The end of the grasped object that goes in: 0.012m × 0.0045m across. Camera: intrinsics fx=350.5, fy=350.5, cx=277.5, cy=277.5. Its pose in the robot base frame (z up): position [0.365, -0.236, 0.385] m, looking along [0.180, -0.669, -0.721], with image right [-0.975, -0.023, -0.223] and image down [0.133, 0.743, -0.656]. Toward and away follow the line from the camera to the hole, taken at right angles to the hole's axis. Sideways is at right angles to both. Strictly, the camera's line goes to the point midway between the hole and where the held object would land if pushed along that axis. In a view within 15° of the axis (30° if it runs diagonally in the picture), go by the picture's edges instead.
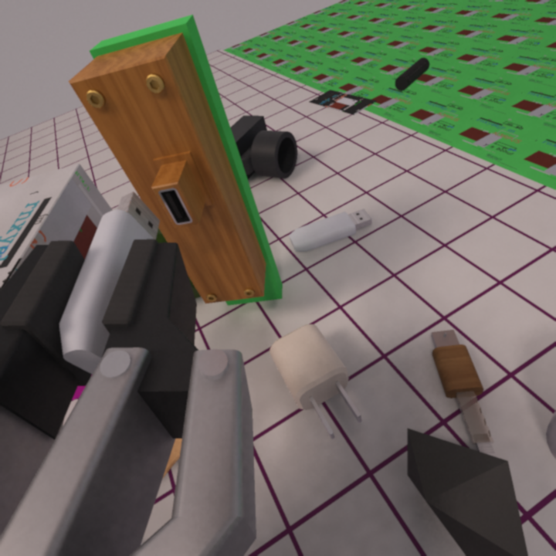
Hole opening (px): (176, 207)
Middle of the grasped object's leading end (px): (141, 209)
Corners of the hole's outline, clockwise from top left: (160, 192), (174, 189), (190, 221), (177, 223)
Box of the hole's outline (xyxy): [160, 189, 190, 223]
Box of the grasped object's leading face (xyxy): [121, 190, 160, 225]
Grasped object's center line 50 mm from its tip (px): (99, 357)
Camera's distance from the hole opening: 11.7 cm

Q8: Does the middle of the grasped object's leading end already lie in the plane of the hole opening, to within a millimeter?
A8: No
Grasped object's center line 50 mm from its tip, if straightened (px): (71, 359)
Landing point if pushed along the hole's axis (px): (146, 199)

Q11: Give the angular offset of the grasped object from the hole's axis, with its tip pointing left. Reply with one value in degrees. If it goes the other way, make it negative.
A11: 5

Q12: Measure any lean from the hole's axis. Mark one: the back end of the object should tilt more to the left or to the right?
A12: left

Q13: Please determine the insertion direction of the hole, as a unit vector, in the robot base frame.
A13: [0.00, -1.00, 0.00]

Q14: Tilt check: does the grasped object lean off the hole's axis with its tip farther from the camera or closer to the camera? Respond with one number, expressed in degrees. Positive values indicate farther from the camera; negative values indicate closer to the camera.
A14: 4

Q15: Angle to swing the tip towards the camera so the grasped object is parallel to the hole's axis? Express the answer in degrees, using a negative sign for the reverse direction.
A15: 4

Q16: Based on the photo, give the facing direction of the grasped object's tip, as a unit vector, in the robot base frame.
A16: [0.11, -0.99, 0.02]

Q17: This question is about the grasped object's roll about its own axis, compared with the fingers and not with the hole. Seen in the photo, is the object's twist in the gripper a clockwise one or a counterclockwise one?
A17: It's a counterclockwise twist.

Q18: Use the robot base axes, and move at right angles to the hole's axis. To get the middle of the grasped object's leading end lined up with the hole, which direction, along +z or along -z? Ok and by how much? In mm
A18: -z, 4.8 mm

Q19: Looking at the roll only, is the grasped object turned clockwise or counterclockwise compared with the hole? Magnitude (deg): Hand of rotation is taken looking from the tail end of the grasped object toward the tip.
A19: Counterclockwise, 11°

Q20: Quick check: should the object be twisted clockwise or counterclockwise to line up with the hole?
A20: clockwise
